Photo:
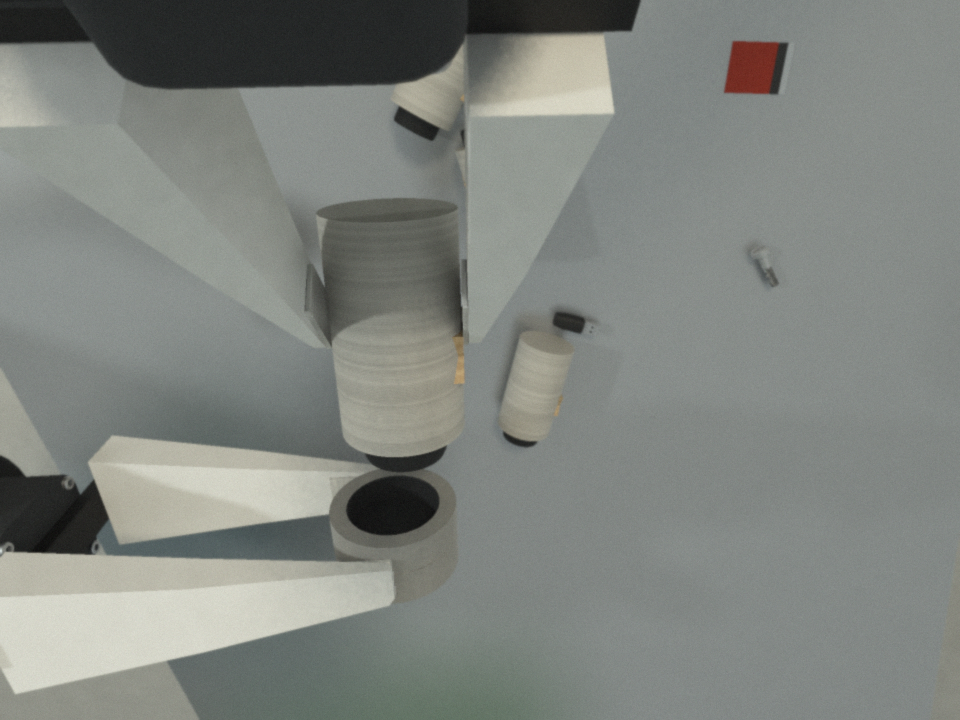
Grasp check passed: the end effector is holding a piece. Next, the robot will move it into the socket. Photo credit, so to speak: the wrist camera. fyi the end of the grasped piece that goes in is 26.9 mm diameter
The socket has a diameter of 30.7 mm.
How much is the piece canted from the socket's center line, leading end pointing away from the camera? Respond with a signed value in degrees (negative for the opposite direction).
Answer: -3

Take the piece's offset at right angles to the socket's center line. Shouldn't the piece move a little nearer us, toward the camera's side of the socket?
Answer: Yes
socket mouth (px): (393, 503)
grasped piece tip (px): (406, 450)
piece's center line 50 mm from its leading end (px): (395, 306)
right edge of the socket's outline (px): (438, 498)
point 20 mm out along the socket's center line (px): (388, 454)
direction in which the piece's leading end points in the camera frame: [0.02, 0.92, 0.39]
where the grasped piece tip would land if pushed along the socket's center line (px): (410, 498)
